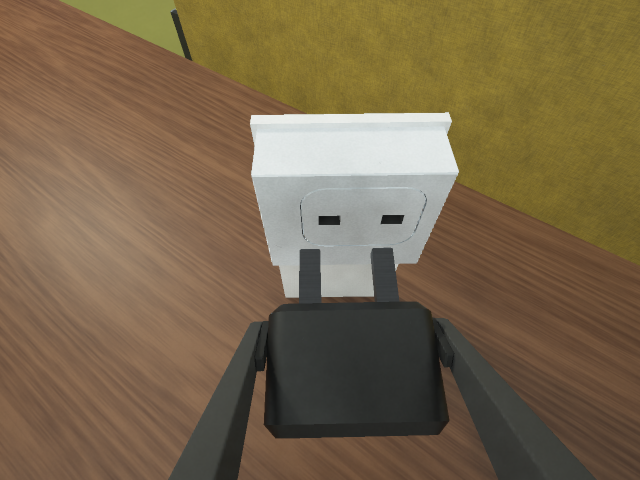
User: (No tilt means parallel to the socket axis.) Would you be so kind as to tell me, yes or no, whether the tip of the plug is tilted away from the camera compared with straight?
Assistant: No

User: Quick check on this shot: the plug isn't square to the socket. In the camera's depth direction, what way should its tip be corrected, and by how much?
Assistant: Away from the camera, 7°

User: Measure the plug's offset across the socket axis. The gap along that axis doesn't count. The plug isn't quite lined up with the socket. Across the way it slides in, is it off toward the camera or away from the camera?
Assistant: toward

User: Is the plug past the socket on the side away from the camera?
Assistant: No

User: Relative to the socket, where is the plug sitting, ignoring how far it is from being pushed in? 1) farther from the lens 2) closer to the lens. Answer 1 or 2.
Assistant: 2

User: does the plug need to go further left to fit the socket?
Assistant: no

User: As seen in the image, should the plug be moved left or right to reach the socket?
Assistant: Right
